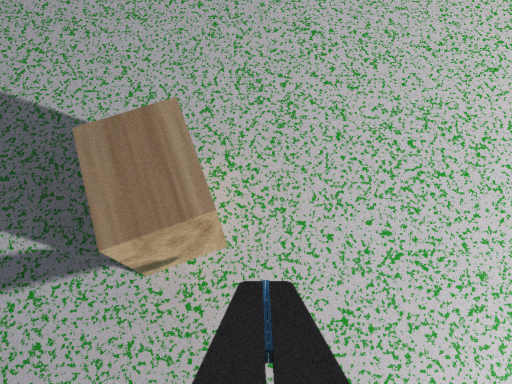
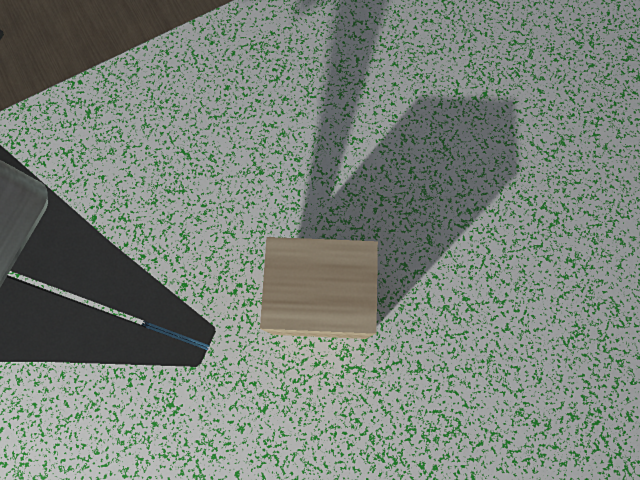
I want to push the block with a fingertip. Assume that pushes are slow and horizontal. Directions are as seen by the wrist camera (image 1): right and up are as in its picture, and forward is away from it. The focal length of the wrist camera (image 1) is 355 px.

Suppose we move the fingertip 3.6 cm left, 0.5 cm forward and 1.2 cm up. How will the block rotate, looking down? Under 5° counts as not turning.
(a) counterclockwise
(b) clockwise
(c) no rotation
b

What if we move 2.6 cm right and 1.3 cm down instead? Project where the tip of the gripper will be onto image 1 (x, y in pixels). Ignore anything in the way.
(356, 329)

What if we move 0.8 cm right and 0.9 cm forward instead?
(289, 278)

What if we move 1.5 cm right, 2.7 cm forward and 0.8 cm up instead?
(304, 243)

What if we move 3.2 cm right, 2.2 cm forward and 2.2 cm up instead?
(356, 205)

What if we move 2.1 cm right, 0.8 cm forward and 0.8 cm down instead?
(333, 304)

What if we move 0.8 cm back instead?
(266, 293)

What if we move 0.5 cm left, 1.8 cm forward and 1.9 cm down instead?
(248, 326)
